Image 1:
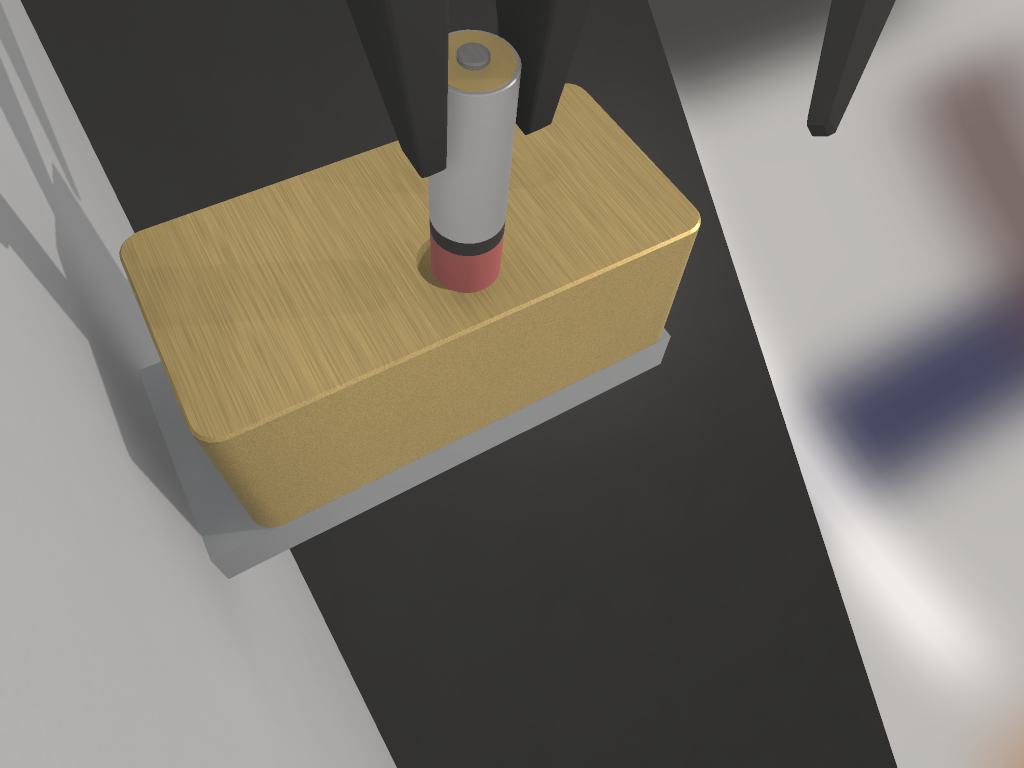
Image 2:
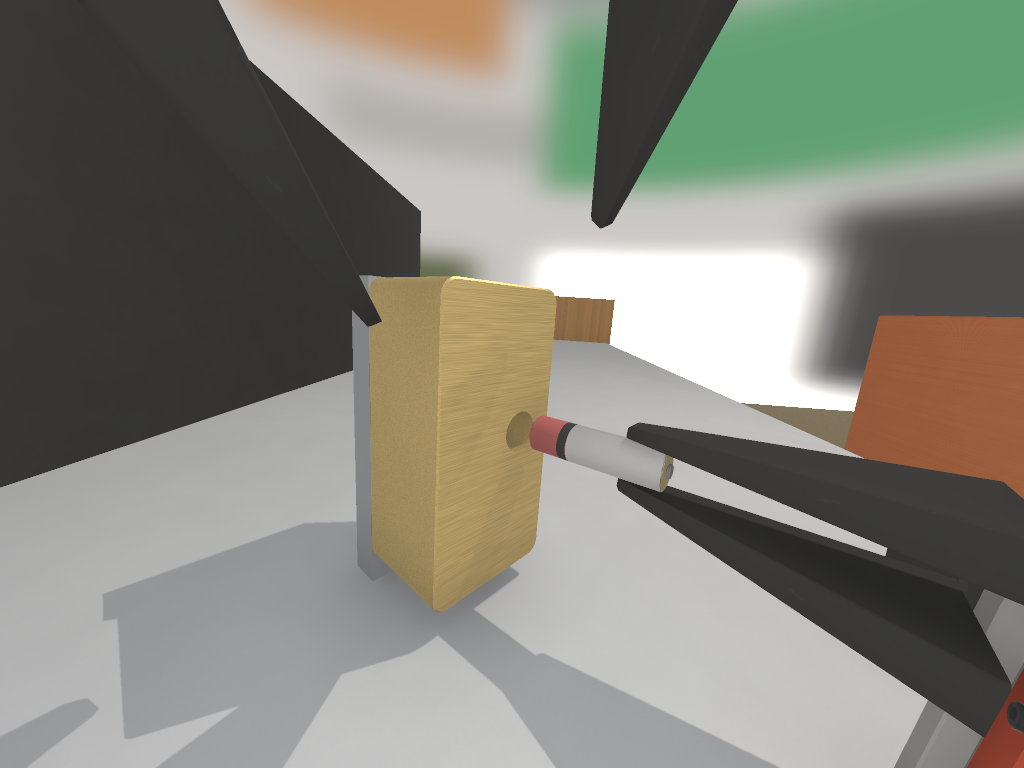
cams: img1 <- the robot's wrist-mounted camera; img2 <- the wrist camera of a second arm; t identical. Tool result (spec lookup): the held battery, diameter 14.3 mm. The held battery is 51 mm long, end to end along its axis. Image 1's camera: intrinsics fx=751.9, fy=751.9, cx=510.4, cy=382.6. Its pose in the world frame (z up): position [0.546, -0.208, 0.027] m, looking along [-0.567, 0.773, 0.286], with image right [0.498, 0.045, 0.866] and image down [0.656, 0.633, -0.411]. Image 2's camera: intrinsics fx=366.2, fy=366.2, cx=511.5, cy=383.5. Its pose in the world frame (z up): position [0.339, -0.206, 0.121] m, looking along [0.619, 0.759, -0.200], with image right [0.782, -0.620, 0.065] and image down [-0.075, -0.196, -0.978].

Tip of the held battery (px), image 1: [465, 265]
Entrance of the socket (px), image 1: [454, 260]
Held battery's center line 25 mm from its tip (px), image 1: [468, 179]
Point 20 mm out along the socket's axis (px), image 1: [451, 191]
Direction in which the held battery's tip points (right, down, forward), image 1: [-0.07, 0.46, 0.88]
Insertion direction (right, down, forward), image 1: [-0.03, 0.52, 0.85]
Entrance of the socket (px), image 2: [520, 431]
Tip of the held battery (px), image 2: [538, 432]
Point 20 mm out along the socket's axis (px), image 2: [561, 445]
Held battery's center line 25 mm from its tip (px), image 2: [596, 449]
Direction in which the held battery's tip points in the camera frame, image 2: [-0.79, -0.17, 0.59]
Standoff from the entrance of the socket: 5 mm
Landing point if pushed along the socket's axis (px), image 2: [529, 429]
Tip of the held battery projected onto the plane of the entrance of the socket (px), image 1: [466, 280]
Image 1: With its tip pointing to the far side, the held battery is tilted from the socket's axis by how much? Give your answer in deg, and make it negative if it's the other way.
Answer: 4
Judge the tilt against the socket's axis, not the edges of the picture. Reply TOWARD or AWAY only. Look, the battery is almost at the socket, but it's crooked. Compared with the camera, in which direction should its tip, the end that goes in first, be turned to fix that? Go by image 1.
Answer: TOWARD
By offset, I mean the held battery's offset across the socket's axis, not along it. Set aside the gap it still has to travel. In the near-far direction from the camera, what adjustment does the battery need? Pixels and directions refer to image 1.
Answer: Move it farther from the camera.
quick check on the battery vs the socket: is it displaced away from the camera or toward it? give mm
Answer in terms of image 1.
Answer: toward the camera, 6 mm
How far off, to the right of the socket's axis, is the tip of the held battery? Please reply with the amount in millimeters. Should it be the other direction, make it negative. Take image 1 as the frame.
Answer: 2
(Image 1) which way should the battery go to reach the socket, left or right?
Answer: left
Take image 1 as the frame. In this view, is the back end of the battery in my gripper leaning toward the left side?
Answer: No
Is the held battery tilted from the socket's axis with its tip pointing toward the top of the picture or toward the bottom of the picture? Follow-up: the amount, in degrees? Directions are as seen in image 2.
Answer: 2° down
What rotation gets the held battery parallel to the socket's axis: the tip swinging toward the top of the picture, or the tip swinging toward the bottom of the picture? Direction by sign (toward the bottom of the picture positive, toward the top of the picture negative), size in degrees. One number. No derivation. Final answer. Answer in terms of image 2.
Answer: -2
